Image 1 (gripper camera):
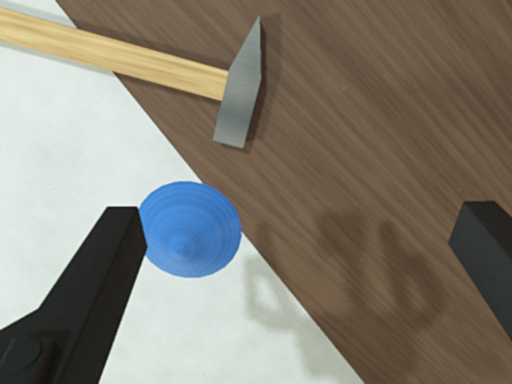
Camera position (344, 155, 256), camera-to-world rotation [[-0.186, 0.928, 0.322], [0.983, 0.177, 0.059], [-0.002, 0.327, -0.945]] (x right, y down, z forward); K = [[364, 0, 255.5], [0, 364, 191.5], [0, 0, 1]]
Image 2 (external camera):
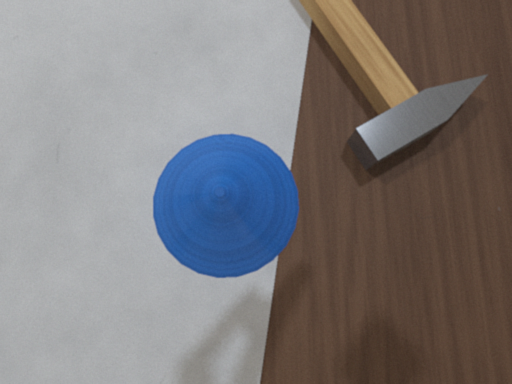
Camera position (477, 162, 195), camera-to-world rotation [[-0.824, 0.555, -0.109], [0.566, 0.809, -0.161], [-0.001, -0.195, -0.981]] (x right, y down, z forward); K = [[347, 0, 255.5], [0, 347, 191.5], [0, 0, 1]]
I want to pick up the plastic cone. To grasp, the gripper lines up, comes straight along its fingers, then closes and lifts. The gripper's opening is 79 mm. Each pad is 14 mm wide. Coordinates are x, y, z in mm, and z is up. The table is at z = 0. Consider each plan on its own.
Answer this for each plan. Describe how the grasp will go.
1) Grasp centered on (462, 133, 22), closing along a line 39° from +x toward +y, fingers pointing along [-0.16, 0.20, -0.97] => It slips out of the fingers as they lift.
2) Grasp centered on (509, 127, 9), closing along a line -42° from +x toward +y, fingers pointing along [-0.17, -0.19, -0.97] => A finger hits the plastic cone on the way in.
